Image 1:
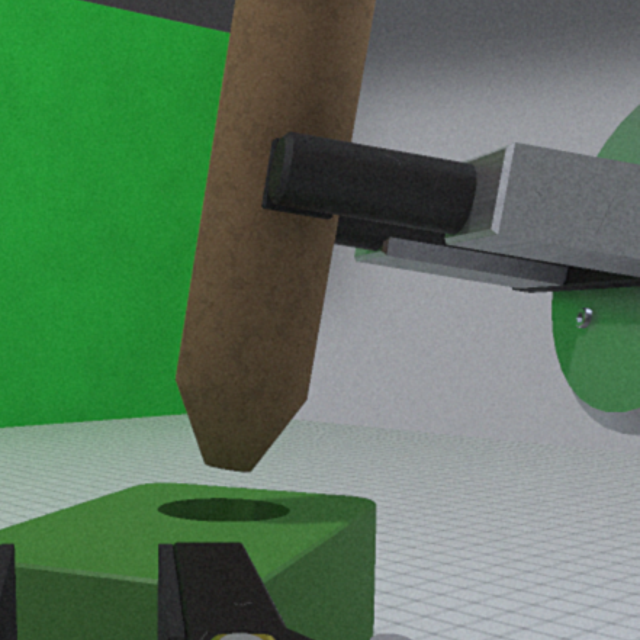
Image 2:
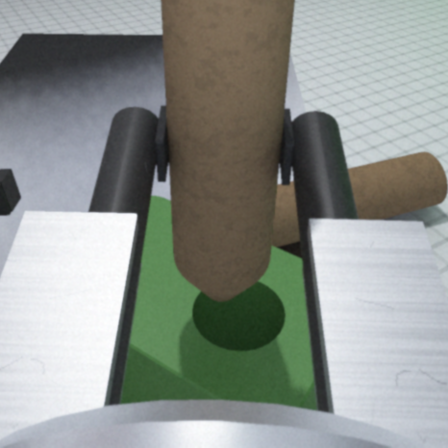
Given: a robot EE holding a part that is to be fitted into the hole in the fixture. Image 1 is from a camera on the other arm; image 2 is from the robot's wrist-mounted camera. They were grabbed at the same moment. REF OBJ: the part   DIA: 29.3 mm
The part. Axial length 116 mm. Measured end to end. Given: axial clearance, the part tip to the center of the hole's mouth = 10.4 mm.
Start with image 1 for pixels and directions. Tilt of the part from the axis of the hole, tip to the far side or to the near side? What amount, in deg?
1.8 degrees to the near side
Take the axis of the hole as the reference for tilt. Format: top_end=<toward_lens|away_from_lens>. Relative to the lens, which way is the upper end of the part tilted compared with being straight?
top_end=away_from_lens
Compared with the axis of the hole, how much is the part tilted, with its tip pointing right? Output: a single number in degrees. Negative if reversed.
-8.8
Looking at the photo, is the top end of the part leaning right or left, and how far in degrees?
Right, 8.8°
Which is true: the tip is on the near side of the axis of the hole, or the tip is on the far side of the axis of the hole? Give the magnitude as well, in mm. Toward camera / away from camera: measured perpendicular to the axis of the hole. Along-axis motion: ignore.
5.7 mm to the near side
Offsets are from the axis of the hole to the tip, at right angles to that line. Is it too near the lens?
Yes
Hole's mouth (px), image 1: [223, 509]
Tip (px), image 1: [227, 467]
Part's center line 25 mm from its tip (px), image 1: [246, 356]
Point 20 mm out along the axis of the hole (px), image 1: [223, 422]
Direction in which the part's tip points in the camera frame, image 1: [-0.15, 0.98, 0.10]
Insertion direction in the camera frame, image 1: [0.00, 0.99, 0.11]
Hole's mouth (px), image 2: [238, 311]
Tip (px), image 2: [221, 286]
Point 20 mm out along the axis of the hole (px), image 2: [240, 264]
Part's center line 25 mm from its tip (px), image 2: [222, 234]
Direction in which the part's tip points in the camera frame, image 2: [-0.01, 0.81, 0.58]
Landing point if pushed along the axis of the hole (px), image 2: [220, 310]
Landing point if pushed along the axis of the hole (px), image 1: [227, 514]
